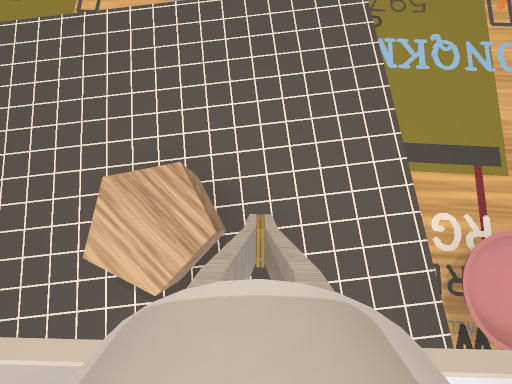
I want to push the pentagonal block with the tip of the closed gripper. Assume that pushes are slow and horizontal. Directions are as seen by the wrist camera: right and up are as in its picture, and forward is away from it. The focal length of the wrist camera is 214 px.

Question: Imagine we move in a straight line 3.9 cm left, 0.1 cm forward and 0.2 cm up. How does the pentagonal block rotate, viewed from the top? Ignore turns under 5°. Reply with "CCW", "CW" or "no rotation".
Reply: no rotation

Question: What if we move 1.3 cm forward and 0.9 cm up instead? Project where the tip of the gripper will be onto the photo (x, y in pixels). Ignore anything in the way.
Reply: (260, 214)

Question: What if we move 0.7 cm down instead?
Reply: (260, 241)

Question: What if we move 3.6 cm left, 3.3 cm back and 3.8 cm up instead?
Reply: (189, 165)
